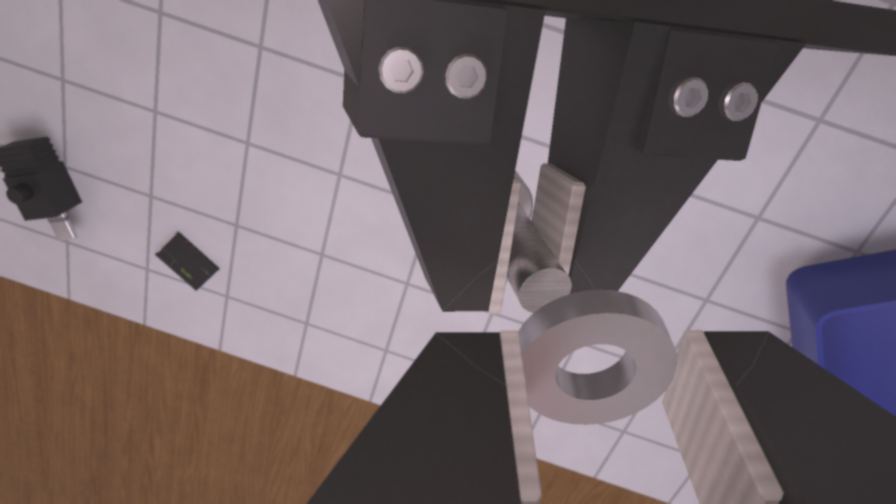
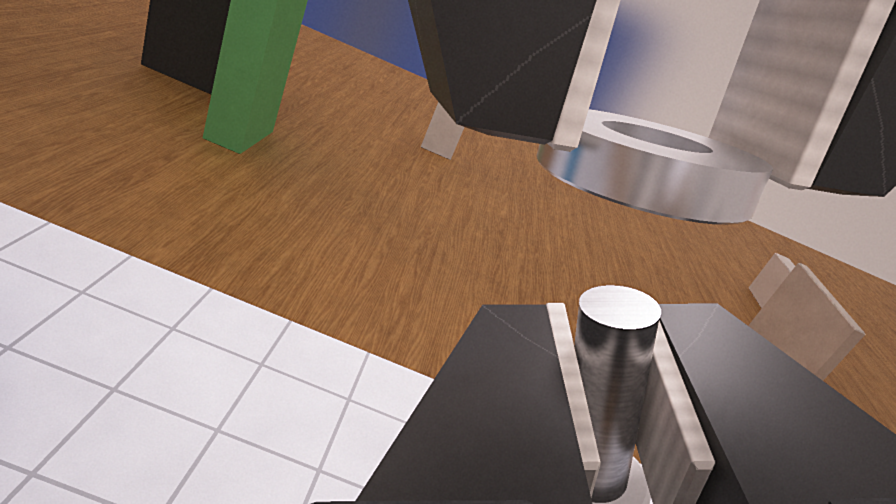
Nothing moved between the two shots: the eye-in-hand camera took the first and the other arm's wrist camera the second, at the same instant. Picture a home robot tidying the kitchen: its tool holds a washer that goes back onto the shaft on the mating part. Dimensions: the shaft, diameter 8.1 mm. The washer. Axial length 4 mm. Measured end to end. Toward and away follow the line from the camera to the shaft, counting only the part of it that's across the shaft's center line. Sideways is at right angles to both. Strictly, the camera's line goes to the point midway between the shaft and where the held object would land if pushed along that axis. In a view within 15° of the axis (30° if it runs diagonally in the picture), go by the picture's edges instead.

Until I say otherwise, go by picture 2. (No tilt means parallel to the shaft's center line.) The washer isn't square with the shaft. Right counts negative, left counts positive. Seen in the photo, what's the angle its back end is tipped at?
-10°
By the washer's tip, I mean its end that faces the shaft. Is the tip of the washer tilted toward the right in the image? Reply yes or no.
no
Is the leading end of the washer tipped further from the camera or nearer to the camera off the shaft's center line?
nearer
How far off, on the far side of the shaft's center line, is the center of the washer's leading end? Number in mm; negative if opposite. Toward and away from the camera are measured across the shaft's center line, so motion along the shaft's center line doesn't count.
-1.4
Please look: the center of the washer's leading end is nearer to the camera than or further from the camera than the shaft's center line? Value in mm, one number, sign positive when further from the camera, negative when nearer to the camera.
-1.4
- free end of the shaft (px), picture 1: (545, 291)
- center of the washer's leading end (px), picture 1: (588, 347)
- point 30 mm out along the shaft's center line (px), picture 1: (644, 458)
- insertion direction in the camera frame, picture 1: [-0.22, -0.53, 0.82]
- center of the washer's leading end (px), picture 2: (639, 183)
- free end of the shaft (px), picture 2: (619, 305)
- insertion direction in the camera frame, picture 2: [0.00, 0.89, 0.46]
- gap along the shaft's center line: 13.9 mm
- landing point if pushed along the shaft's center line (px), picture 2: (619, 313)
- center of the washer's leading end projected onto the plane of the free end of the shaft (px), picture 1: (549, 283)
